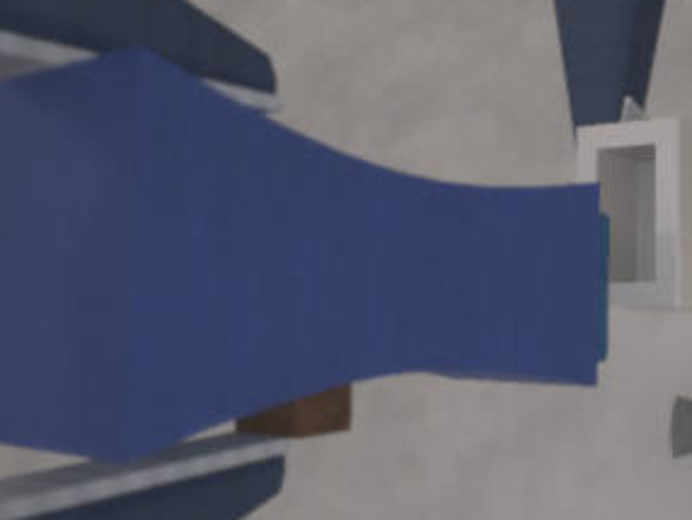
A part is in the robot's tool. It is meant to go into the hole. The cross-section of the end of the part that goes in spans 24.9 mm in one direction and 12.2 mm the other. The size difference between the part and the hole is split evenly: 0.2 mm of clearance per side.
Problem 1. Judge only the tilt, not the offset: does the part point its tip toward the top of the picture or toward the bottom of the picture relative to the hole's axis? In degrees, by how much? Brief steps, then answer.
Tip at (580, 288)
50 mm back along its center line: (309, 272)
If it were straight, that would be at (315, 286)
The difference has a component of 13.0 px toward the top of the picture
At about 9.12 px/mm, that's 13.0 / 9.12 = 1.4 mm
Its tail end leans asin(1.4 / 50) = 2° that way, so its tip points toward the bottom of the picture
So: 2° down
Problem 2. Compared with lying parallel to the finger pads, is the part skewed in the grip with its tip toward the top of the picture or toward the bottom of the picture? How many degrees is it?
3° down
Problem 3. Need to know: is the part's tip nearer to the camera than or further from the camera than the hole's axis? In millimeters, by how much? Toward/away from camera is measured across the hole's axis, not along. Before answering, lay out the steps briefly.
Tip at (580, 288), hole at (625, 214)
Gap along the axis ≈ 10.5 mm
Pushed straight in, it lands at (613, 288)
Its miss has a component of 5.8 px further from the camera
Scale that way ≈ 4.64 px/mm
Offset = 5.8 / 4.64 = 1.2 mm
So: 1.2 mm further
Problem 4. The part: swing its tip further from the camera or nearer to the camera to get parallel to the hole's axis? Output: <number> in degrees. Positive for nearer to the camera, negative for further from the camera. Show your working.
If it were straight, the part would be seen about 35° from end-on
It's seen about 36° from end-on
Its tail end leans 36 - 35 = 1° further from the camera, so its tip points nearer to the camera
So: -1
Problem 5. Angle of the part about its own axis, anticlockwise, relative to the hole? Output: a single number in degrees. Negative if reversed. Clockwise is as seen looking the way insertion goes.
0
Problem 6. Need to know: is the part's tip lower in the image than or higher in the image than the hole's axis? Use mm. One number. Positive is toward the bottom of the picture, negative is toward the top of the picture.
13.9
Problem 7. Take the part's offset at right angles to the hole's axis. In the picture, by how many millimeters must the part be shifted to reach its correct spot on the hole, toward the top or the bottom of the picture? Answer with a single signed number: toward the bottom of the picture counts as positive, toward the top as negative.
-13.9 mm
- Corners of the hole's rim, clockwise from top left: (596, 148), (655, 143), (655, 282), (596, 282)
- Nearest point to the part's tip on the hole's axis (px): (593, 208)
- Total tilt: 2°
